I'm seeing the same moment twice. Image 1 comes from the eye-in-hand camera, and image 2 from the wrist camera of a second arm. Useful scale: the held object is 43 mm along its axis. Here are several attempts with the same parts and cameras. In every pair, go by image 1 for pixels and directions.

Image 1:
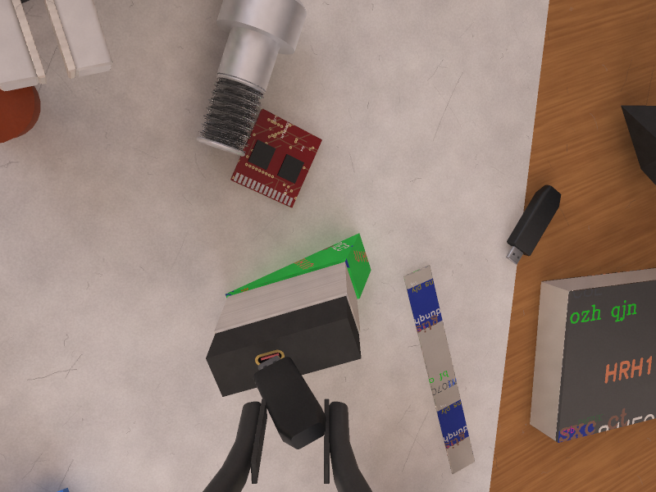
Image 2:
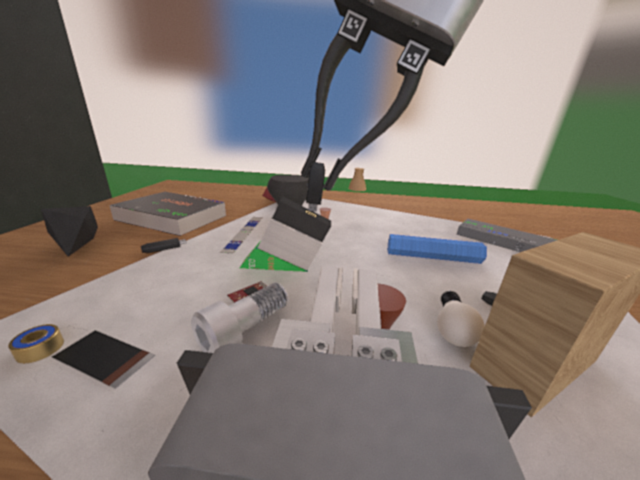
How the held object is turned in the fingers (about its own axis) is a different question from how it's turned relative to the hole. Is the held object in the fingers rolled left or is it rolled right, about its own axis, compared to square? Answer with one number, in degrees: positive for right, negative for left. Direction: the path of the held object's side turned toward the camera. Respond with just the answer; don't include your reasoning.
-20
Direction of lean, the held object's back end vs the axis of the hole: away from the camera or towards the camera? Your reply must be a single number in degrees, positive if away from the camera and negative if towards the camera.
-5
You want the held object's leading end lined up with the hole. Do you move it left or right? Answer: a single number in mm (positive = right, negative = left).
0.1
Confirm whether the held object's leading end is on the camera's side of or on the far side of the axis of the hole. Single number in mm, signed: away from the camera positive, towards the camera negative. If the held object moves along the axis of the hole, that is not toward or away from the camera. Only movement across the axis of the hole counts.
0.0
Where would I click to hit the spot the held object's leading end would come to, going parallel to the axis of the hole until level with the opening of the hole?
(269,358)
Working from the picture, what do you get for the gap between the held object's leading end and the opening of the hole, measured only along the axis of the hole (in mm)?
3.0 mm

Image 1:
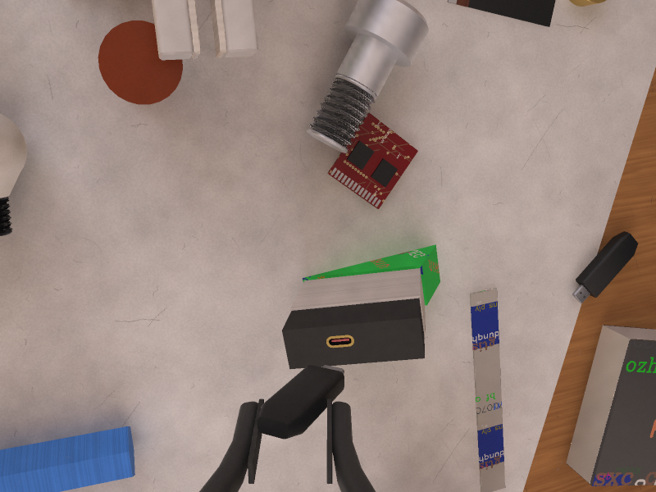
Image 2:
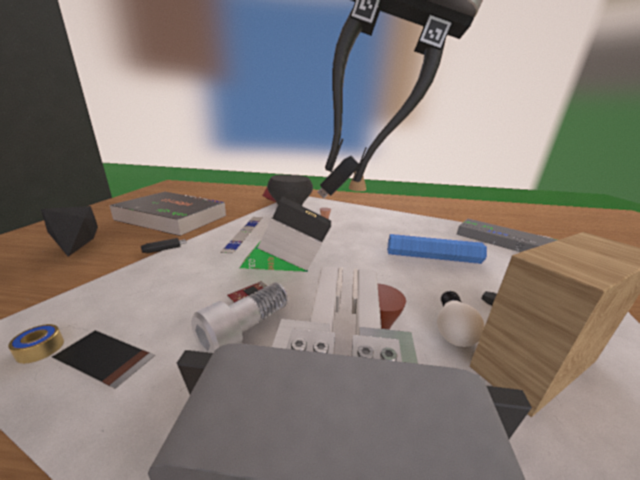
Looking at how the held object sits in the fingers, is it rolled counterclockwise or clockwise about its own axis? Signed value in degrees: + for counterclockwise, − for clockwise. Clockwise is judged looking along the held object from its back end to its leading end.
-2
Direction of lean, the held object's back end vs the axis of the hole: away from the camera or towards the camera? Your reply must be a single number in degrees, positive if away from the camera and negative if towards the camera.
-1
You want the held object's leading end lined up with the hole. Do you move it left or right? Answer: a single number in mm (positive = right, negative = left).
-0.4
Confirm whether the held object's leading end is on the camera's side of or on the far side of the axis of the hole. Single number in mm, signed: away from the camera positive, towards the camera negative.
1.2
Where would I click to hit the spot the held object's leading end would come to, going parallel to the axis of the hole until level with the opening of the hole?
(340,344)
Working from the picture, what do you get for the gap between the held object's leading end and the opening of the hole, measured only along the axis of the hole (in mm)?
19.1 mm

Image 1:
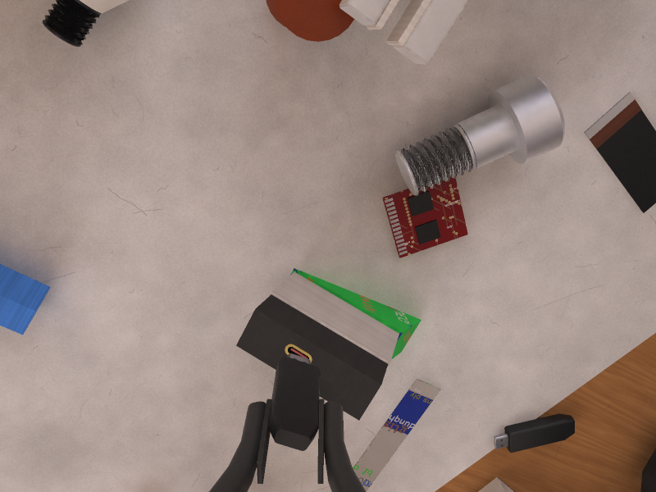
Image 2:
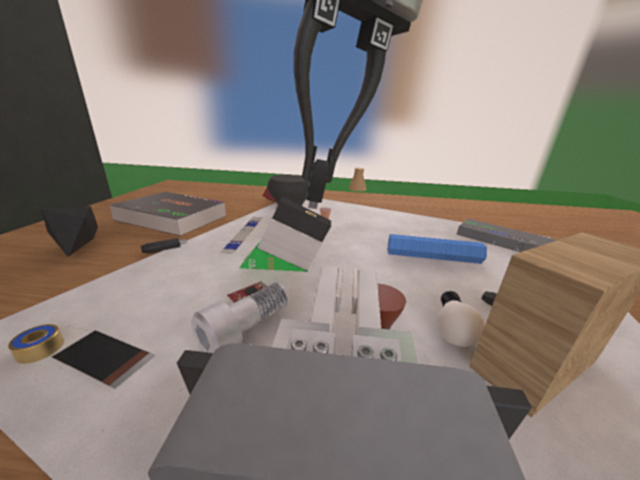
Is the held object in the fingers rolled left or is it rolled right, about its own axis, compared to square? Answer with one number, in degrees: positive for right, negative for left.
21
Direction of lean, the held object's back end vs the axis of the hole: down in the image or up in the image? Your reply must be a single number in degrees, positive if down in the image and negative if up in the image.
8
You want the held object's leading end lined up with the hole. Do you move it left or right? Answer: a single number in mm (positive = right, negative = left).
-1.8
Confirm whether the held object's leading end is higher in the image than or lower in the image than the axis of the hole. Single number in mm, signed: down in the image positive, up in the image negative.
-0.9
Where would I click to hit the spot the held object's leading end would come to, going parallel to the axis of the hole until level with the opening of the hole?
(303,352)
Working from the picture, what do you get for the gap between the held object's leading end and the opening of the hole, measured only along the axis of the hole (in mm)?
5.7 mm
